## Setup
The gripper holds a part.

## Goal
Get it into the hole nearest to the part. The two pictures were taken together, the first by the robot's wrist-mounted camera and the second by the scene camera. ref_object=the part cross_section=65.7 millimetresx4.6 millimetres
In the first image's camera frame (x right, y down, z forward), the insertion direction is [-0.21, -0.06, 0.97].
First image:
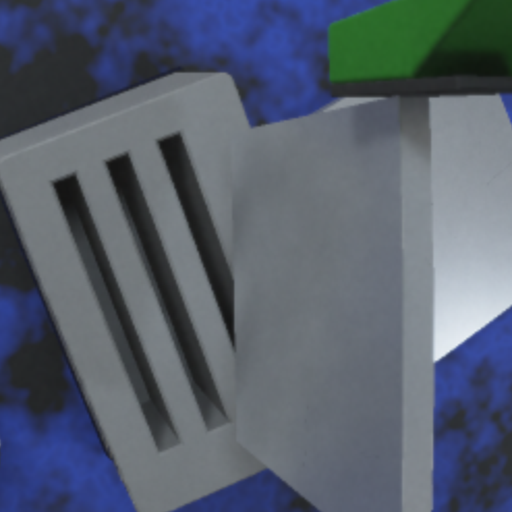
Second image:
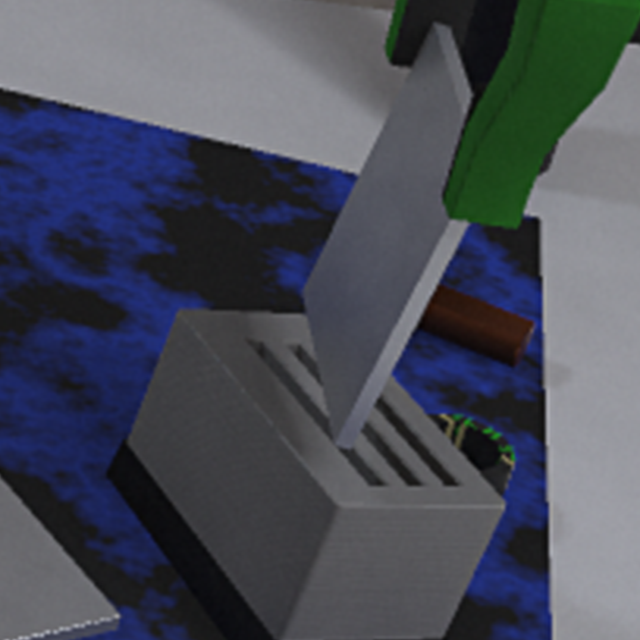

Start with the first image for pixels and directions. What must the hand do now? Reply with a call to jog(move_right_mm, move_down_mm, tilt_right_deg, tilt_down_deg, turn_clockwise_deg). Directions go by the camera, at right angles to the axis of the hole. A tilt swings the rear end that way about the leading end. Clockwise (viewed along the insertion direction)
jog(-1.7, -0.1, 1, 7, -21)
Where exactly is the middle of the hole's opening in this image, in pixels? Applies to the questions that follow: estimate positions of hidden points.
(220, 277)
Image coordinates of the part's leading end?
(244, 288)
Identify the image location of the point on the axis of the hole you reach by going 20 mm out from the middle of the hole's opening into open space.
(246, 295)
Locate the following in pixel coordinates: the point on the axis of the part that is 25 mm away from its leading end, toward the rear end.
(280, 299)
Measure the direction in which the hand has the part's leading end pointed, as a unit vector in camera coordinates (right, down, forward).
[-0.20, 0.05, 0.98]
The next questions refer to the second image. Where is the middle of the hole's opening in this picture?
(314, 409)
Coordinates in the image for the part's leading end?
(325, 368)
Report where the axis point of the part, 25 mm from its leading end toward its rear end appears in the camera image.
(363, 292)
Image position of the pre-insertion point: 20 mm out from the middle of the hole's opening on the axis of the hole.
(342, 345)
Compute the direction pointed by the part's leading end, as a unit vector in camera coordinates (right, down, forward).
[-0.35, 0.74, 0.57]
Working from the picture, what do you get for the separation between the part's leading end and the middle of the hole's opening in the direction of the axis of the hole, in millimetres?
12.3
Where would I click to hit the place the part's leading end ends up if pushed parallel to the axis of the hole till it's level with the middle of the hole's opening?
(308, 408)
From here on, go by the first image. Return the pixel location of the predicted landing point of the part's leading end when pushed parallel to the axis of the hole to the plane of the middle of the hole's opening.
(228, 277)
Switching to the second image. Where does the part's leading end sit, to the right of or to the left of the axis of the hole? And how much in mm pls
1.6 mm left
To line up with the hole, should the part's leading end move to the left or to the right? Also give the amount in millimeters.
1.6 mm right
